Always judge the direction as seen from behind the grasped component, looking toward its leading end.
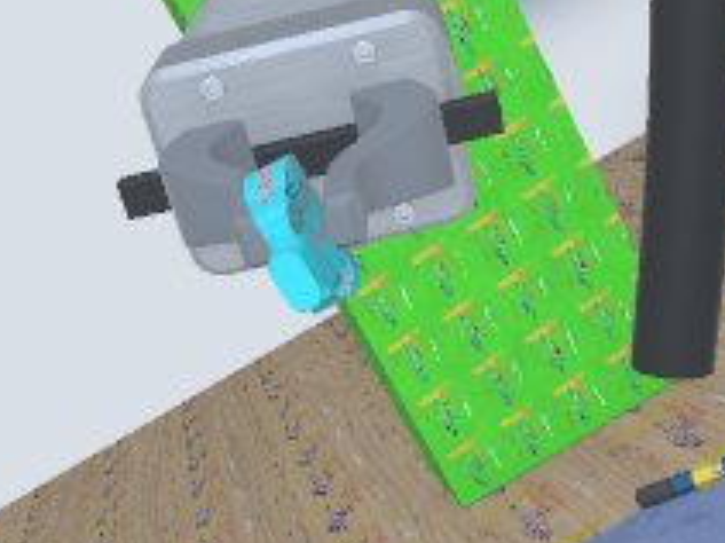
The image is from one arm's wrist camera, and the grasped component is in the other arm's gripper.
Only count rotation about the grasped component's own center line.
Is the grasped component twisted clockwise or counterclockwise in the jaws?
Clockwise
